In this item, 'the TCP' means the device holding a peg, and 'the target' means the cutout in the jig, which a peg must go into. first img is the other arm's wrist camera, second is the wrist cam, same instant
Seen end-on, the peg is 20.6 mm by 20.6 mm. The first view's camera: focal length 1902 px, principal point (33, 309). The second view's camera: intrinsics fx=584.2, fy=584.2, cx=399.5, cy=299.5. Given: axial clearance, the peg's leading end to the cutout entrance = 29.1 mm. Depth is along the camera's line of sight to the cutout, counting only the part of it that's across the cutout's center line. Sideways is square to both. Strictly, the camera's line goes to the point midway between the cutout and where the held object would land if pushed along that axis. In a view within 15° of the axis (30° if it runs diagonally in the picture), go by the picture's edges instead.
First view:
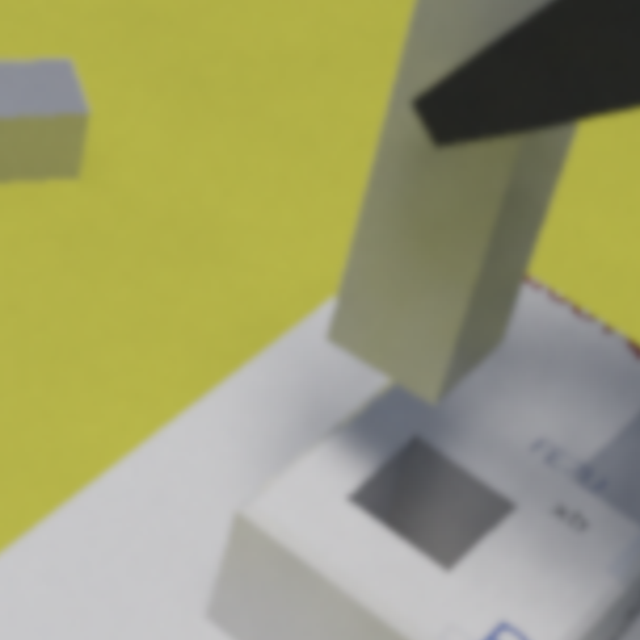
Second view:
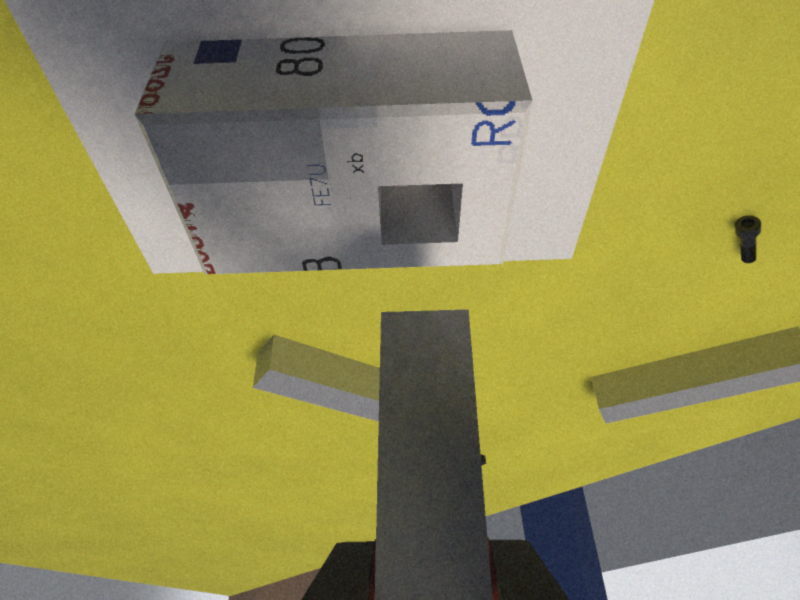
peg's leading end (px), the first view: (414, 341)
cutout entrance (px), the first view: (431, 502)
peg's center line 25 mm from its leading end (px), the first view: (451, 221)
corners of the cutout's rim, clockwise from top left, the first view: (344, 498), (416, 434), (518, 505), (448, 573)
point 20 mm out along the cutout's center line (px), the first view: (463, 423)
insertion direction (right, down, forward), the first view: [-0.10, 0.71, 0.70]
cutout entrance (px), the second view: (420, 215)
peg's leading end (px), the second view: (425, 333)
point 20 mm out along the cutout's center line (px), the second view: (424, 273)
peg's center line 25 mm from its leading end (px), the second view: (428, 428)
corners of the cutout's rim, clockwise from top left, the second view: (377, 186), (463, 183), (458, 242), (381, 244)
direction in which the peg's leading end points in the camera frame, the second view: [0.00, -0.82, 0.58]
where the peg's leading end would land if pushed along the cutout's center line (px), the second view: (419, 248)
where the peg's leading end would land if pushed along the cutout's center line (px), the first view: (372, 459)

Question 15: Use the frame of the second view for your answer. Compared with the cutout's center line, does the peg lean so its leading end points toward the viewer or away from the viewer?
toward

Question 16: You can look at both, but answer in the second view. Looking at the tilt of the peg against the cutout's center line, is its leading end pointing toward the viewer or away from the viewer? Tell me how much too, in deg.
3 degrees toward

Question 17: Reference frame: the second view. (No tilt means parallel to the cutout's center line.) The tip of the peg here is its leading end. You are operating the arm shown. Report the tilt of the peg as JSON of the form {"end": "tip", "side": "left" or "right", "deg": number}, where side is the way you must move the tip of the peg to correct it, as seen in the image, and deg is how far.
{"end": "tip", "side": "left", "deg": 2}

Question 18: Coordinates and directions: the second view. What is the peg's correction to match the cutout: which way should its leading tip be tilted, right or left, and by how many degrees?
Left, 2 degrees

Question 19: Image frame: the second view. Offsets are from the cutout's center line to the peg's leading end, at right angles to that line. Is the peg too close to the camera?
No.

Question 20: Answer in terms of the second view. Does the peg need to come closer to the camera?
Yes.

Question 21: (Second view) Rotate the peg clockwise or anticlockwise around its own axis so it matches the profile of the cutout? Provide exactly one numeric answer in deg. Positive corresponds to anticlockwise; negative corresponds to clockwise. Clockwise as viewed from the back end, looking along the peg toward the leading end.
-2

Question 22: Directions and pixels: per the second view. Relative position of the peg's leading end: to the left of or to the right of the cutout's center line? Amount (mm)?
0.8 mm left
